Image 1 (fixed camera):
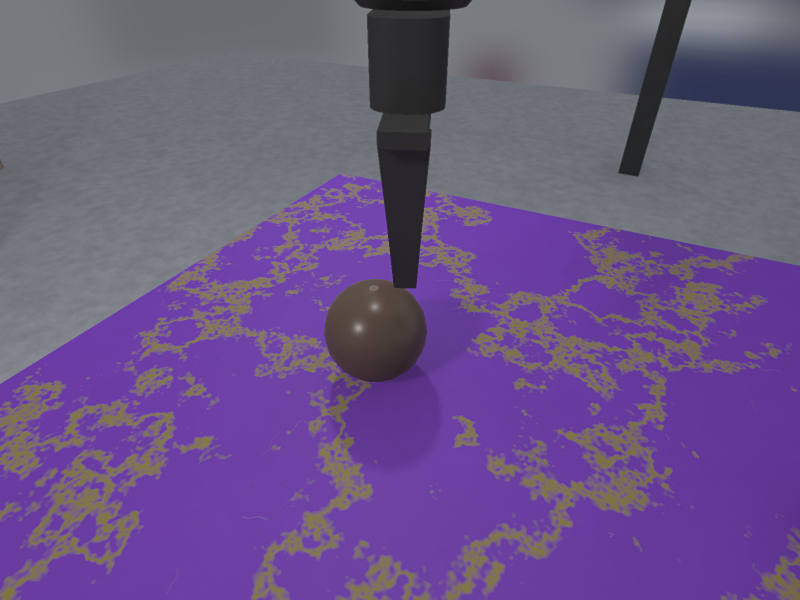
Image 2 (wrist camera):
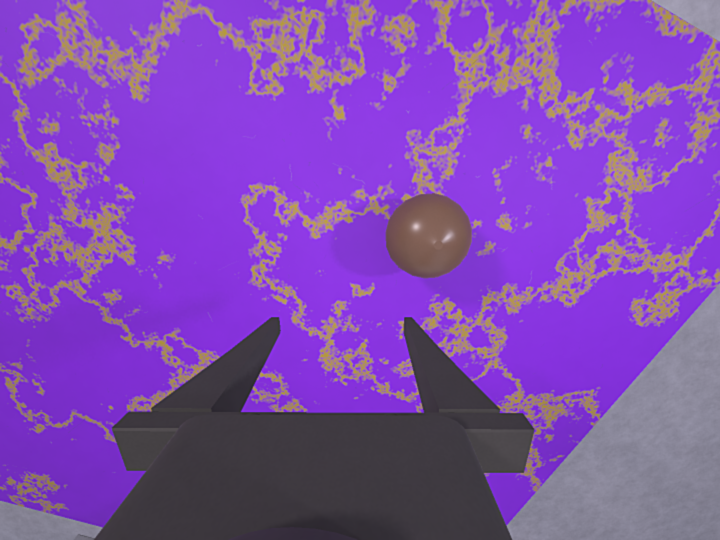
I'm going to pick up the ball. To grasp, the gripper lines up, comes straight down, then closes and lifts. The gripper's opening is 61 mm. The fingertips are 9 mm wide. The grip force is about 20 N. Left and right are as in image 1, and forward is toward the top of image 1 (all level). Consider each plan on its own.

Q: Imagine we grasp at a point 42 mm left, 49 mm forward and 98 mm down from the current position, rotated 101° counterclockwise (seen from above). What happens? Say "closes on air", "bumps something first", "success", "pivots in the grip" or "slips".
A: bumps something first

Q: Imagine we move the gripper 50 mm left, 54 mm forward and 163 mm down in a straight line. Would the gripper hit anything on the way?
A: Yes

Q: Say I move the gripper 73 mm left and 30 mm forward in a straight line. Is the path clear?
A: Yes.
